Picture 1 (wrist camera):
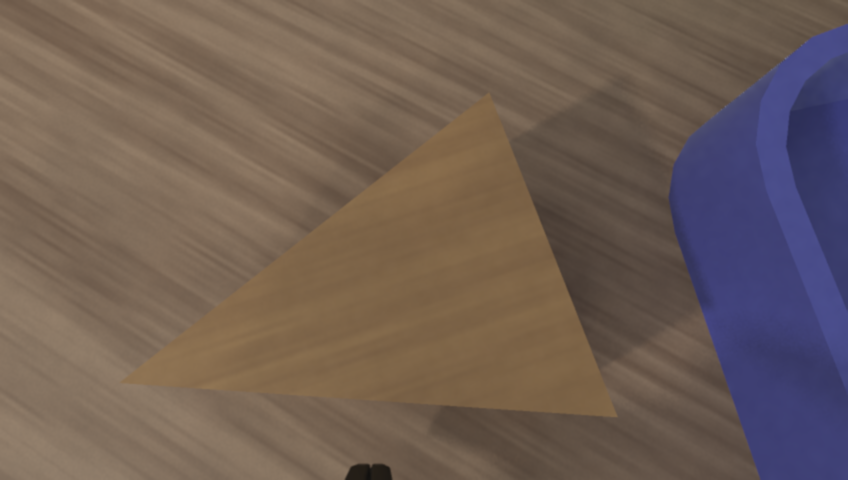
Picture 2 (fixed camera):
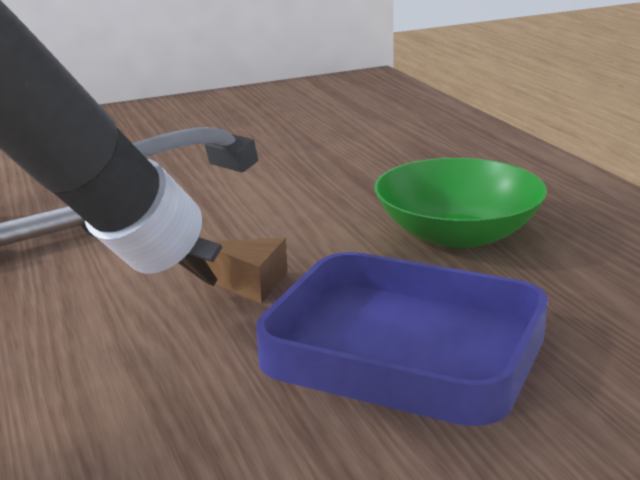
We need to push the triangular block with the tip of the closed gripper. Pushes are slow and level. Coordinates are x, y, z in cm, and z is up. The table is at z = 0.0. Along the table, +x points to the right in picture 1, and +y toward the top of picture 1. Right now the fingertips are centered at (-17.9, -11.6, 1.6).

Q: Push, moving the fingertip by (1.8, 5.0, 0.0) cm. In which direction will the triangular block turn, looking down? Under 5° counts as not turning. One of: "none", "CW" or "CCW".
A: CCW

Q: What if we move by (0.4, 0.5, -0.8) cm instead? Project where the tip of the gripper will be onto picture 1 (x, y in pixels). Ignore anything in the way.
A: (392, 443)
